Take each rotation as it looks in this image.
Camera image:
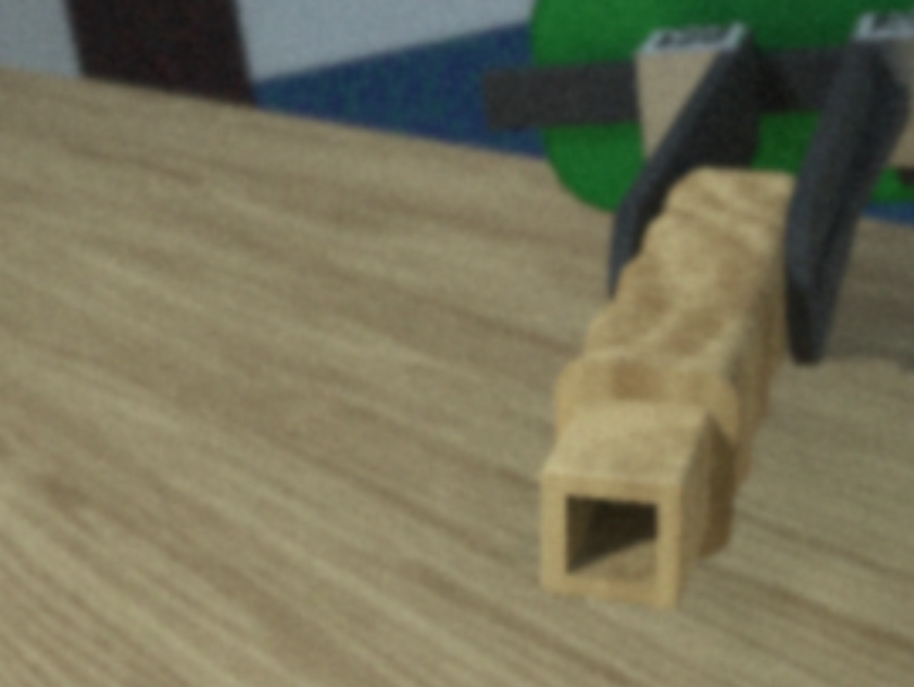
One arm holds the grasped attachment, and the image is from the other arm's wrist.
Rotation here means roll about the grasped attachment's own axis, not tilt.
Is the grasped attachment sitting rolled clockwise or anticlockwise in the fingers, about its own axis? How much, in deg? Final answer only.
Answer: 7° clockwise
